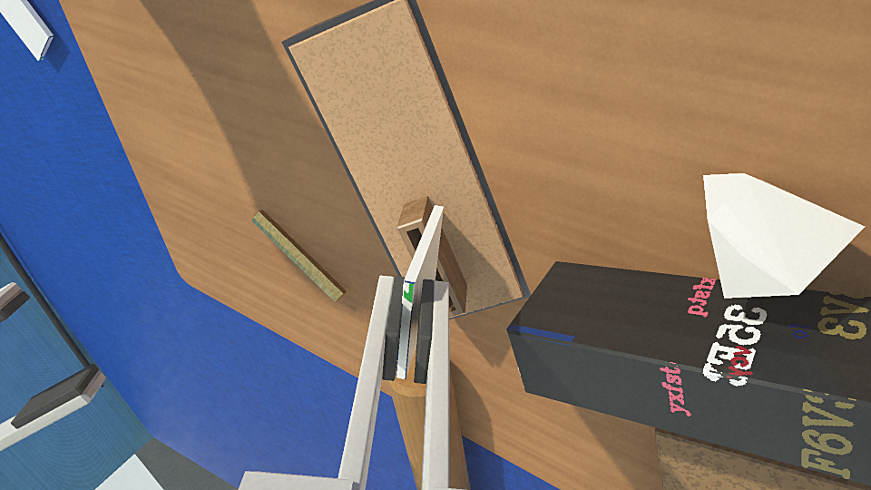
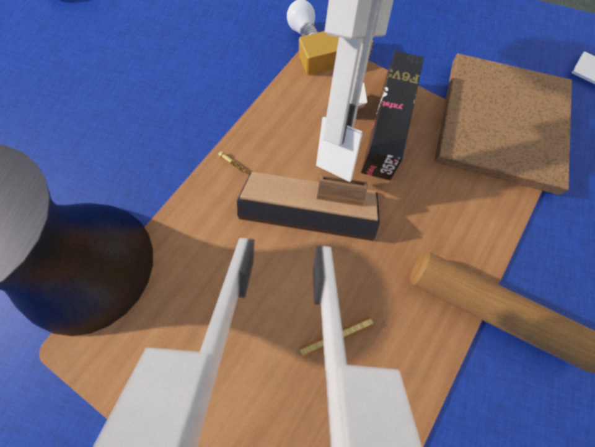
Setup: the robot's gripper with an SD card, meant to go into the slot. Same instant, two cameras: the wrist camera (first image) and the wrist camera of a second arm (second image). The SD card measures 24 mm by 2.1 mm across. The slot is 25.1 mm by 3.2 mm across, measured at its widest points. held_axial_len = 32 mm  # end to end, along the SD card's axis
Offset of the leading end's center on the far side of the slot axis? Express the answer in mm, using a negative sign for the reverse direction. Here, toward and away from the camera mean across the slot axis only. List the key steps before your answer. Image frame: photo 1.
Photo 1: leading end at (434, 250), slot at (432, 272)
Photo 2: leading end at (333, 172), slot at (343, 181)
Let g be the gap along the axis, d the offset away from photo 1's camera, and s the offset to the right in photo 1
s ≈ -0.4 mm
In photo 1 it looks -5.3 mm out along the axis: 0.52 g + 0.85 d = -5.3
In photo 2 it looks 3.7 mm out along the axis: 0.86 g - 0.23 d + 0.46 s = 3.7
Solving: g = 2.4 mm, d = -7.7 mm
So: -7.7
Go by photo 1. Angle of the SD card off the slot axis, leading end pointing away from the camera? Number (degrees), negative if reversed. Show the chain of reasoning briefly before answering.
If it were straight, the SD card would be seen about 29° from end-on
It's seen about 32° from end-on
Its rear end leans 32 - 29 = 3° farther from the camera, so its leading end points closer to the camera
So: -3
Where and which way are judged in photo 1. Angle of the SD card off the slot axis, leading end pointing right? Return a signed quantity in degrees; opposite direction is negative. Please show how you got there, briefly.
Leading end at (434, 250)
30 mm back along its center line: (406, 327)
If it were straight, that would be at (421, 324)
The difference has a component of 13.6 px left
At about 5.13 px/mm, that's 13.6 / 5.13 = 2.7 mm
Its rear end leans asin(2.7 / 30) = 5° that way, so its leading end points right
So: 5
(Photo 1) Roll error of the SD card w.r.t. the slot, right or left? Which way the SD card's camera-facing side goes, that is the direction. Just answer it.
Right
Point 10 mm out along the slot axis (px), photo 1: (428, 294)
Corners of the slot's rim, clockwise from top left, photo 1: (406, 231), (418, 227), (456, 310), (444, 313)
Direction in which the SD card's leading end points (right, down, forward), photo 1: [0.18, -0.49, 0.85]
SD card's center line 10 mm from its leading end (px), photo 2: (336, 158)
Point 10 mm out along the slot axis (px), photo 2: (346, 166)
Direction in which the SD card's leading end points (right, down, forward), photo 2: [-0.07, 0.70, 0.71]
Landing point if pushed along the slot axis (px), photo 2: (332, 176)
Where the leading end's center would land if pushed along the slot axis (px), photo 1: (435, 245)
